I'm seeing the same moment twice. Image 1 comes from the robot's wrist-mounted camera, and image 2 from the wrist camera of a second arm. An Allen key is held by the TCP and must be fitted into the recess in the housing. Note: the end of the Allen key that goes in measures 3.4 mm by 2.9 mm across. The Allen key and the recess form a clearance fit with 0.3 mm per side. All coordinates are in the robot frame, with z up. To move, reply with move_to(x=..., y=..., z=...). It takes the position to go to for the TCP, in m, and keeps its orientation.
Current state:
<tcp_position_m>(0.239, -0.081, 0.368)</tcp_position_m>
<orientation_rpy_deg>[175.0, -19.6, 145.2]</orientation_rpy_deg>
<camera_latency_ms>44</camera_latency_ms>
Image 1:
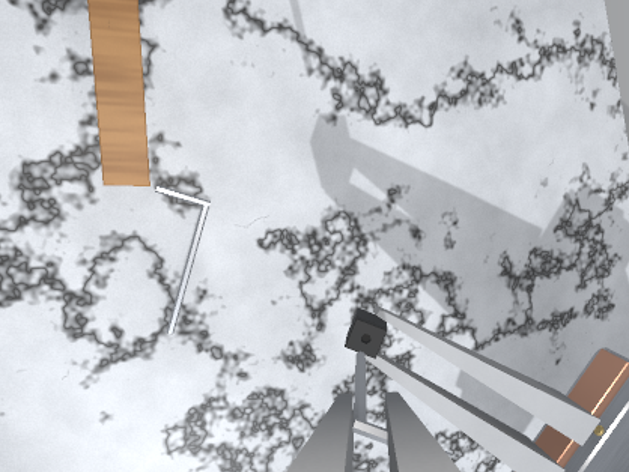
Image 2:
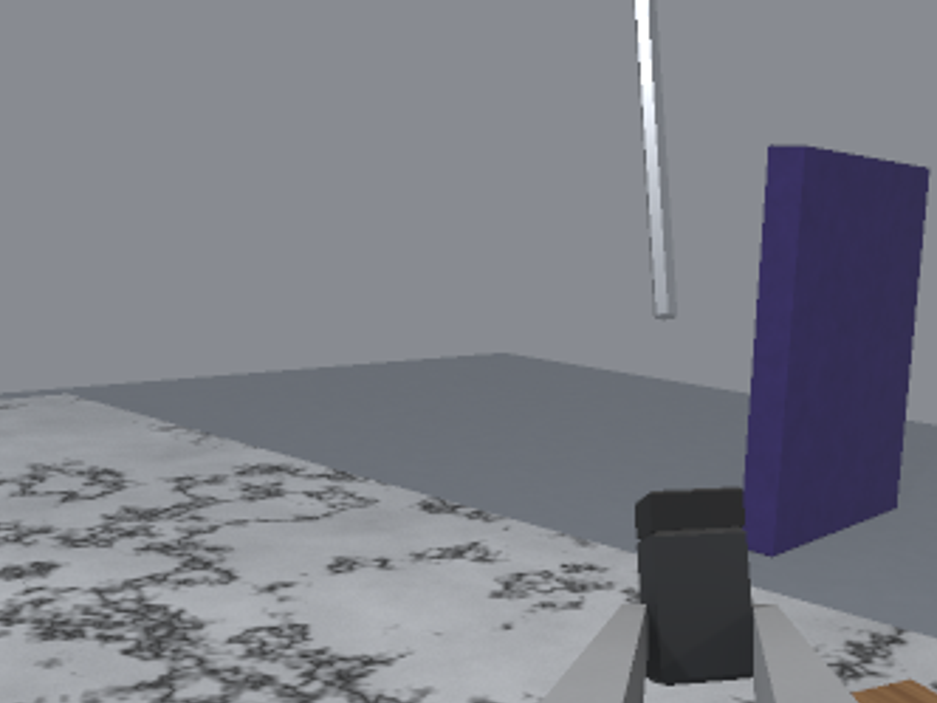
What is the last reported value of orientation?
[175.0, -19.6, 145.2]
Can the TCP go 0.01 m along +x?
move_to(x=0.249, y=-0.081, z=0.368)
